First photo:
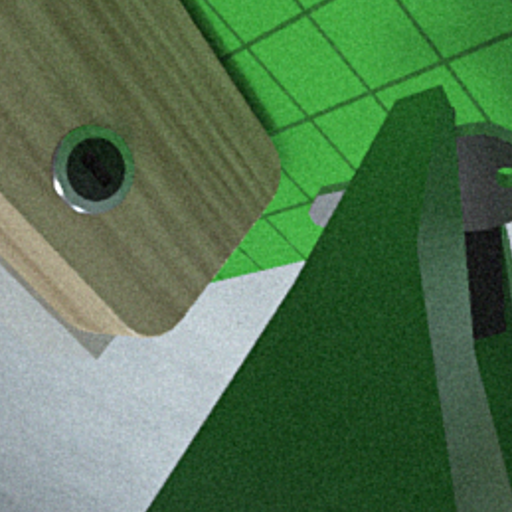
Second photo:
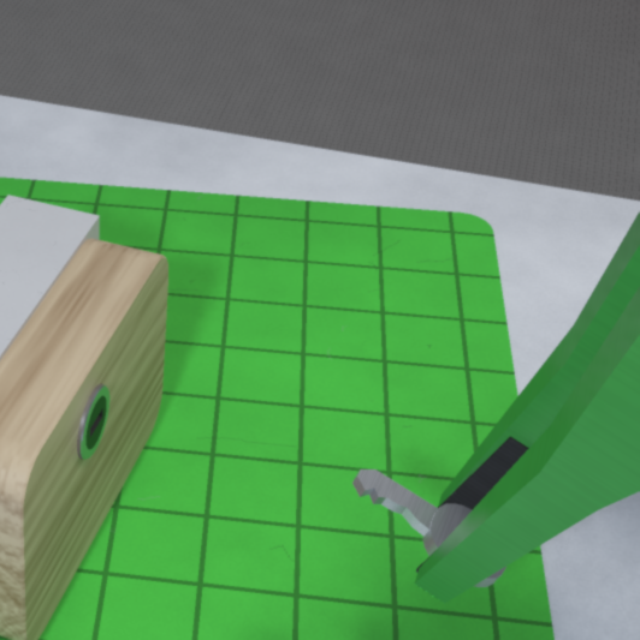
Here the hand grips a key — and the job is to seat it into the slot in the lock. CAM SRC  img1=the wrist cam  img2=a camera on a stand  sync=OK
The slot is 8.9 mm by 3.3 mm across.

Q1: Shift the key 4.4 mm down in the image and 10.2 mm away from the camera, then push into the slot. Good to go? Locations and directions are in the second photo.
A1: Not yet. Swing the key's back end 17° up in the image and 11° towards the camera, pivoting on its tip. Turn it 2° counterclockwise, as seen from its back end. Then make that move, and guide it straight in.
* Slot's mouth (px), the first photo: (96, 169)
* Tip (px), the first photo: (313, 213)
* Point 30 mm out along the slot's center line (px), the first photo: (188, 163)
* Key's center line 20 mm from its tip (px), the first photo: (421, 189)
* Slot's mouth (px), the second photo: (96, 422)
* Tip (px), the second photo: (356, 476)
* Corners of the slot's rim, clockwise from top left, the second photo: (102, 407), (102, 416), (89, 438), (90, 428)
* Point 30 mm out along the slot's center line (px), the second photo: (208, 454)
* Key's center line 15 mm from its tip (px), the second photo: (412, 511)
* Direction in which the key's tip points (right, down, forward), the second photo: [-0.84, -0.52, 0.16]
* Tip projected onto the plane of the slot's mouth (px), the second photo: (90, 403)
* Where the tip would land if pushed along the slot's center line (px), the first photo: (77, 216)
